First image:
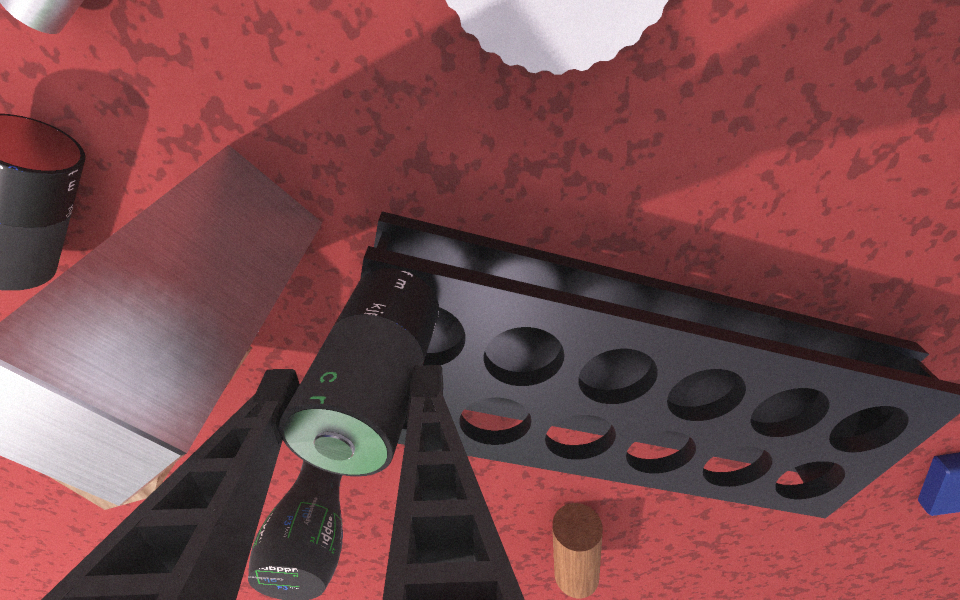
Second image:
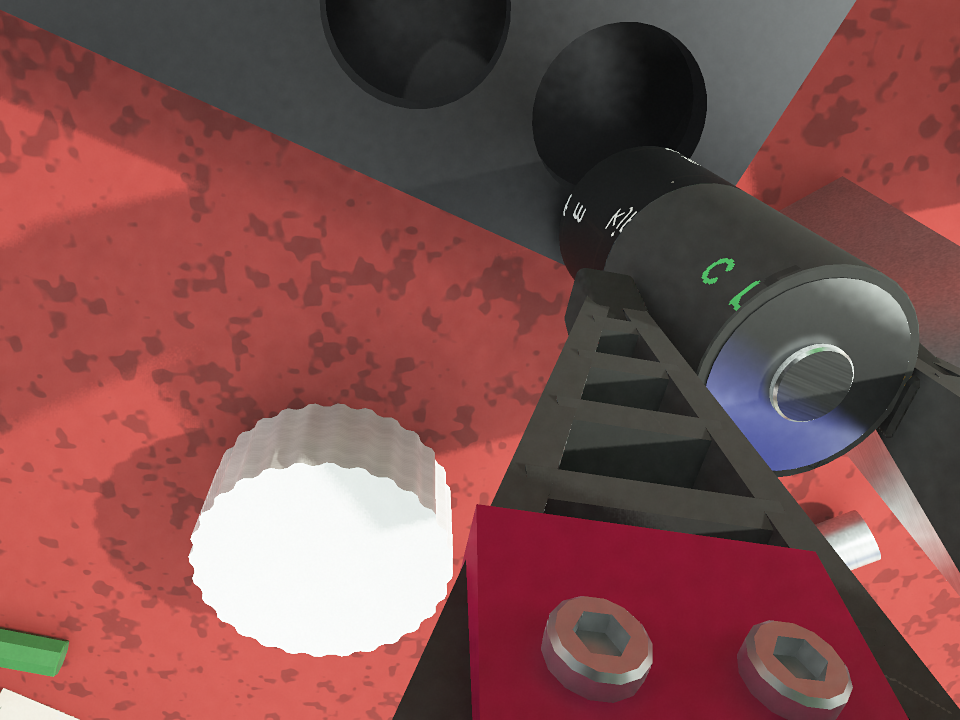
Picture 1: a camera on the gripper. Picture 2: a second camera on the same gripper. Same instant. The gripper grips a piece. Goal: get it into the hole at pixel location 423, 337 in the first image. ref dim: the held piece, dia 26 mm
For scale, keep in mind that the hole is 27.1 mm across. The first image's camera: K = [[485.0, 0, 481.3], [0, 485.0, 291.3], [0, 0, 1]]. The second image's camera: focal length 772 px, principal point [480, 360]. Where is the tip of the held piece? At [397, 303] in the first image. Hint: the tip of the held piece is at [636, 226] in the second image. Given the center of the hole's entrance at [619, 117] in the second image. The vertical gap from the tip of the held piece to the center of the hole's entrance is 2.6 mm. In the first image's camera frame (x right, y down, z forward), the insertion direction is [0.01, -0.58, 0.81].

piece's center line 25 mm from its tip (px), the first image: [371, 362]
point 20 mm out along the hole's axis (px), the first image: [416, 382]
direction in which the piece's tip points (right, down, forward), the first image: [0.14, -0.60, 0.79]
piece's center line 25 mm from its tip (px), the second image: [704, 287]
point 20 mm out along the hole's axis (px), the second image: [652, 149]
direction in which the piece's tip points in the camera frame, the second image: [-0.19, -0.47, 0.86]
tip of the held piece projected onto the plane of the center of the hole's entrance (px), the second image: [632, 221]
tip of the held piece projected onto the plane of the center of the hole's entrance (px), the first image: [398, 298]

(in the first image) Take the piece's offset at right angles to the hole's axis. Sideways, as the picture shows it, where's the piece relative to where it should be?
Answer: Too far left

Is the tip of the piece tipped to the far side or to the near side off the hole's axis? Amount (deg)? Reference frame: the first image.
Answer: 3° to the near side

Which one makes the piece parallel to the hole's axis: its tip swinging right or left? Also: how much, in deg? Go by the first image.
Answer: 7° left

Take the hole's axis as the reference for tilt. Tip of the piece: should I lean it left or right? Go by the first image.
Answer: Left.

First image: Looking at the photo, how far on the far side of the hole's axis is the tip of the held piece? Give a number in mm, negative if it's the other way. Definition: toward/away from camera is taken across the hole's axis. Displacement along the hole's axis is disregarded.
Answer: -13.7

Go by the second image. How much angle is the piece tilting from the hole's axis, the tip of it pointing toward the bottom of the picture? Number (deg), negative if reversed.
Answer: 0

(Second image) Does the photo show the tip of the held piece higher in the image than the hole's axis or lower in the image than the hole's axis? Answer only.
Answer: lower

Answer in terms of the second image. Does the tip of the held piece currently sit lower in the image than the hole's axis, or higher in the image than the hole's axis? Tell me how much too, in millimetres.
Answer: 16.7 mm lower
